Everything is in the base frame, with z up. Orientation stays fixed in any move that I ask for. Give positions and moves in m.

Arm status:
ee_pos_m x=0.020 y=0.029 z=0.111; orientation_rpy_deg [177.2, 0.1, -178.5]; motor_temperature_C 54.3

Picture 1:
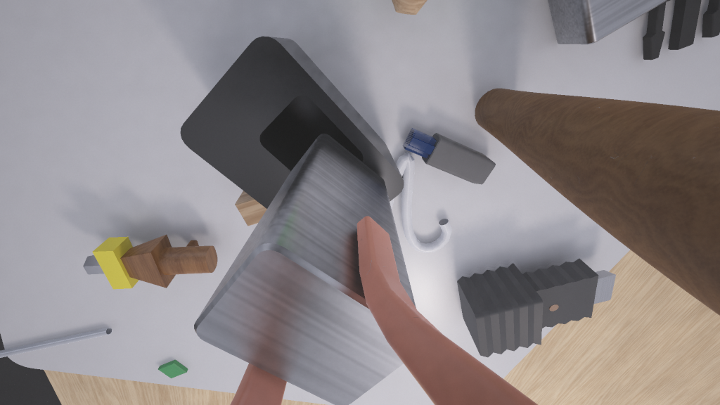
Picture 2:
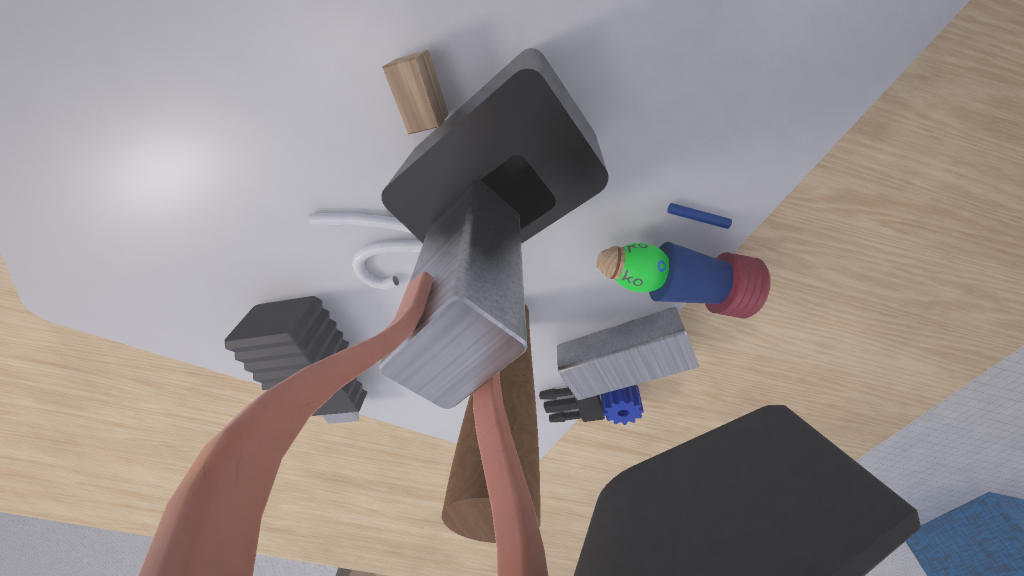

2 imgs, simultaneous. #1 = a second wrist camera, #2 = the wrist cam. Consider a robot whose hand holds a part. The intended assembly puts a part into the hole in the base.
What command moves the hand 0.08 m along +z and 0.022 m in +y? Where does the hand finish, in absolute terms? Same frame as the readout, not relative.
x=0.020 y=0.051 z=0.191

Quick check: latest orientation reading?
[177.2, 0.1, -178.5]
